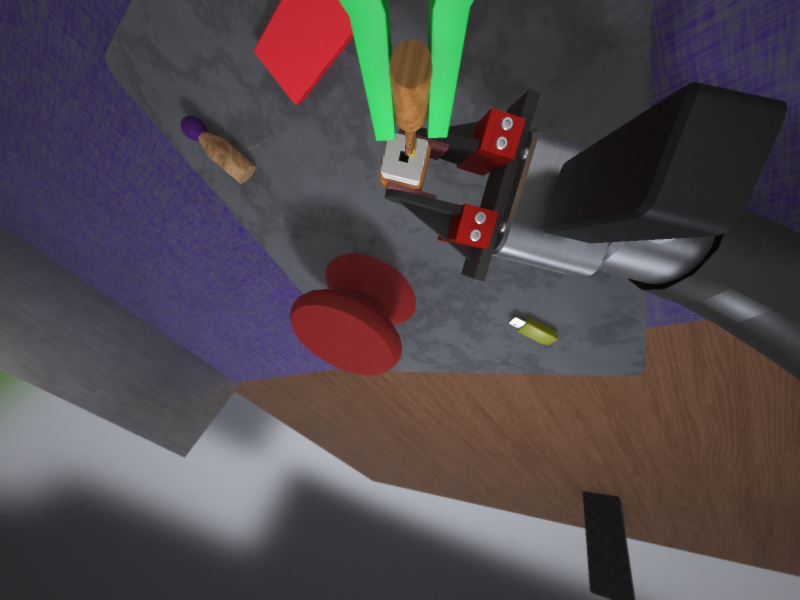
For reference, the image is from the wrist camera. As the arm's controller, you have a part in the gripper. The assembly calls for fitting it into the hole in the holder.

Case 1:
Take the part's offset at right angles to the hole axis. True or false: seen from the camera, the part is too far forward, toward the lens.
True

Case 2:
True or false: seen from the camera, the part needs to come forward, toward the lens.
False

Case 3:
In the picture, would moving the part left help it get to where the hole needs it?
Yes
